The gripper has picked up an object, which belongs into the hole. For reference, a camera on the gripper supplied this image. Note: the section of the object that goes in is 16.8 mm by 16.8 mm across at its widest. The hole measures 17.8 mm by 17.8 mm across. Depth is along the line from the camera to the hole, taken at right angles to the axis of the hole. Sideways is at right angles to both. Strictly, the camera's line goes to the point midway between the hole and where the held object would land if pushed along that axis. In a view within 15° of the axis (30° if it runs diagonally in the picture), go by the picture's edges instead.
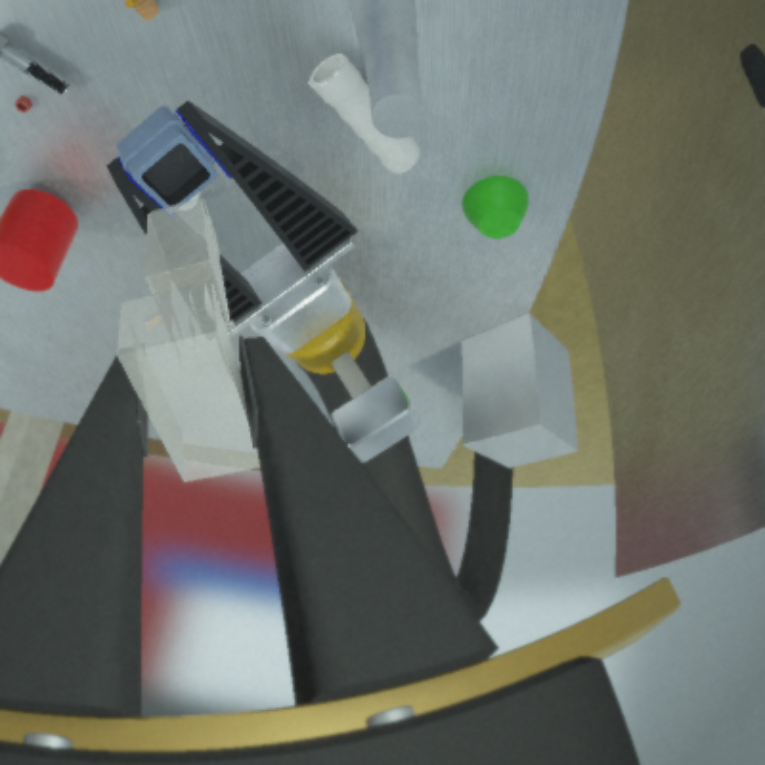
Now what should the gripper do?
Tilt the object's back end 10° to the right and 9° further from the camera, pivoting on its leading end. Turn it 22° anticlockwise, as seen from its back end. Shift the object 5 mm to the right and 4 mm nearer to the camera. Then slide it straight in.
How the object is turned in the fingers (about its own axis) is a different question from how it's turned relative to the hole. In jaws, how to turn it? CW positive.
+12°
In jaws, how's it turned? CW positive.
-12°
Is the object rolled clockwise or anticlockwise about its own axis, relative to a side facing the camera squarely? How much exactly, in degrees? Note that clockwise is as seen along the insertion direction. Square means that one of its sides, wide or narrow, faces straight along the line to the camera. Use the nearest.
12° anticlockwise
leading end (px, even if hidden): [183, 226]
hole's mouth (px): [176, 176]
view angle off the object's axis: 30°
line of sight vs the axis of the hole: 32°
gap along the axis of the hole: 22 mm
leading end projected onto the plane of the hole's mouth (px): [166, 191]
